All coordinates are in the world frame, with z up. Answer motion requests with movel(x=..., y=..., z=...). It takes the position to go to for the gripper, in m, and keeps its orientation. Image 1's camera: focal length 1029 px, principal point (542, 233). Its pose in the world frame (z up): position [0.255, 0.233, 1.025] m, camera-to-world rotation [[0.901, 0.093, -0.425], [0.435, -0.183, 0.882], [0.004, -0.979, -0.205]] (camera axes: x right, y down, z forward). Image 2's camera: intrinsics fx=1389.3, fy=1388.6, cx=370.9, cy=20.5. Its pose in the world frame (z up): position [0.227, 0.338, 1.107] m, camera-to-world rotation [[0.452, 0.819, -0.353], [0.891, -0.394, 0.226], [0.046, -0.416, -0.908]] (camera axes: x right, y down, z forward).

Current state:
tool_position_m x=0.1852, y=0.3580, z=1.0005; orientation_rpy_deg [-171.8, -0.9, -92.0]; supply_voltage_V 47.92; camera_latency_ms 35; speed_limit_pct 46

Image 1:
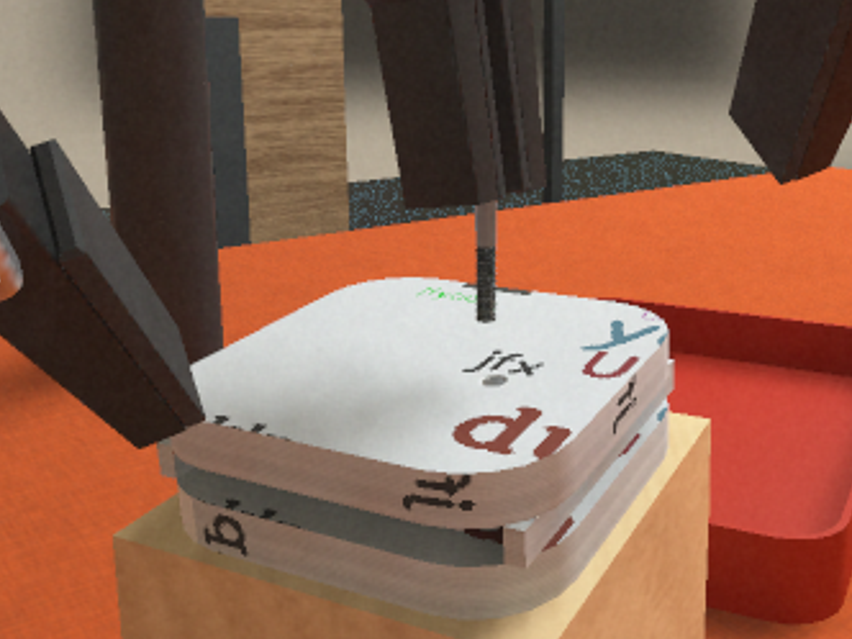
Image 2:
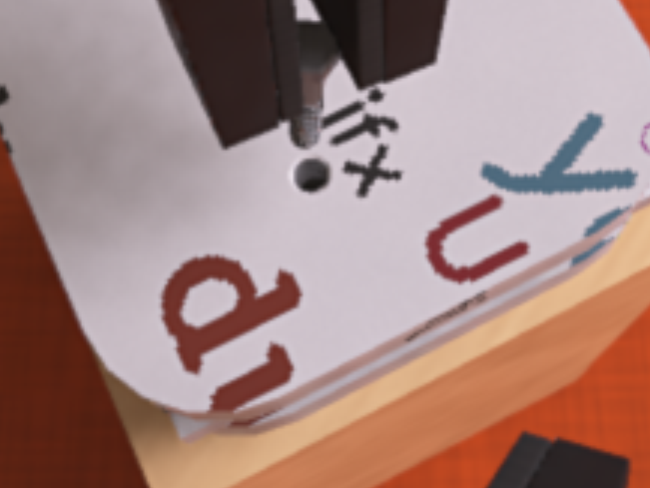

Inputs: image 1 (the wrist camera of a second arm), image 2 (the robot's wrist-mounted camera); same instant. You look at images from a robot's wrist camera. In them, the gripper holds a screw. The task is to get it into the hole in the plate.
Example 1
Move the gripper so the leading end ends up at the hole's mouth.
movel(x=0.1862, y=0.3581, z=0.9915)
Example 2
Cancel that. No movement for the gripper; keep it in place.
movel(x=0.1852, y=0.3580, z=1.0005)
